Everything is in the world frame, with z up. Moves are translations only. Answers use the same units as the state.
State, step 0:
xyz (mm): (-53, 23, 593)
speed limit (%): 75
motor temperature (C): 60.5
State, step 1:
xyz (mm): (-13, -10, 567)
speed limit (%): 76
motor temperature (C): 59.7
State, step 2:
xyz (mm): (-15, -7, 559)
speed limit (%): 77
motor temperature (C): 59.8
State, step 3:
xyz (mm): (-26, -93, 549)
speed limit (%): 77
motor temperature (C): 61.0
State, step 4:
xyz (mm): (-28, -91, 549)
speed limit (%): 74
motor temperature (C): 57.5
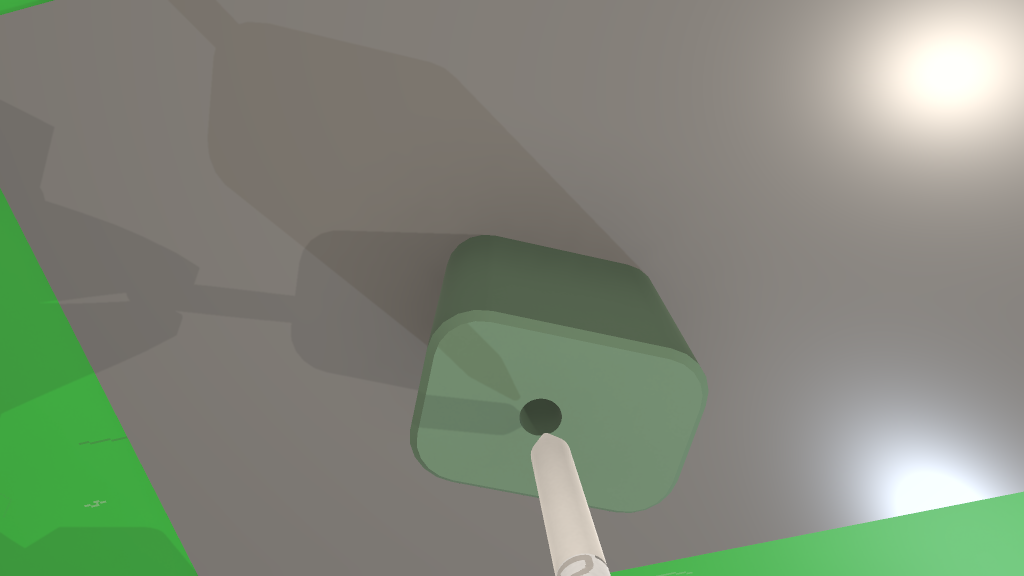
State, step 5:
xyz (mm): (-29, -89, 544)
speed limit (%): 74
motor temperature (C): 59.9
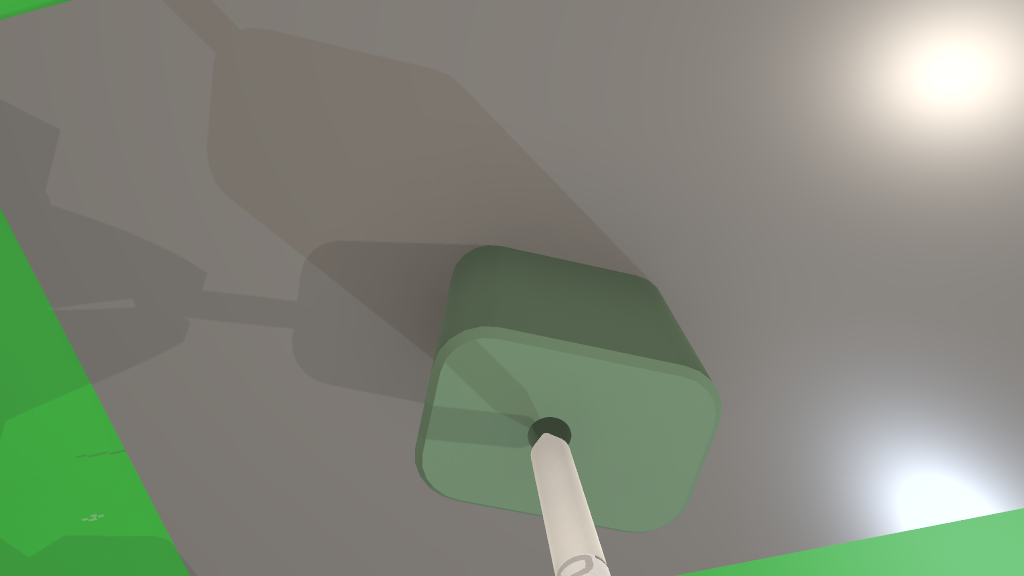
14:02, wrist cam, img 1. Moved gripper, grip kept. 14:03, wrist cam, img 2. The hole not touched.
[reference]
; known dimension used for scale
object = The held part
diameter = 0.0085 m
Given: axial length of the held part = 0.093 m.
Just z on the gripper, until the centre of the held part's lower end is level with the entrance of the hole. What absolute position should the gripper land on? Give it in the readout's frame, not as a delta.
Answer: (-29, -89, 543)

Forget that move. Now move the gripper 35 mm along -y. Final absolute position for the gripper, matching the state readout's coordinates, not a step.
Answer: (-29, -124, 544)
